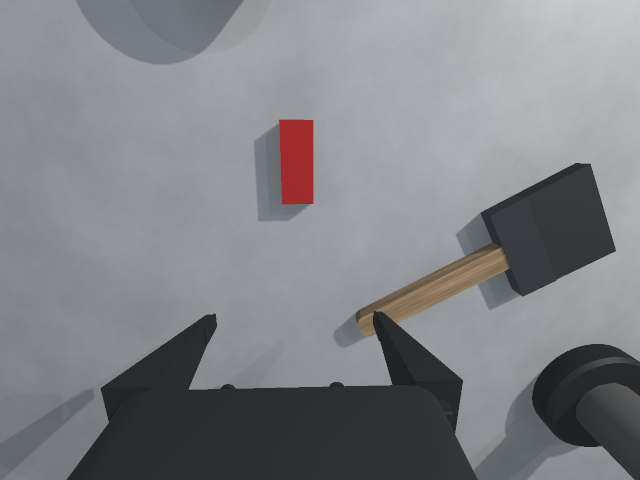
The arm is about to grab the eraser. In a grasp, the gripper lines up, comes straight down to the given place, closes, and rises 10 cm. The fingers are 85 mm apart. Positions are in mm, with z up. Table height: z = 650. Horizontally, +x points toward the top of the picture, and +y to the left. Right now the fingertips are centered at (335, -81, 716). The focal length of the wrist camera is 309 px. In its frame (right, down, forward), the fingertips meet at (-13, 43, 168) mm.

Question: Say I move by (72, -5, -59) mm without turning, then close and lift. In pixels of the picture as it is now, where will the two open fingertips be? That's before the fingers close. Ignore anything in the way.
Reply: (241, 175) and (369, 174)

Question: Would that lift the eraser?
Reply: Yes.
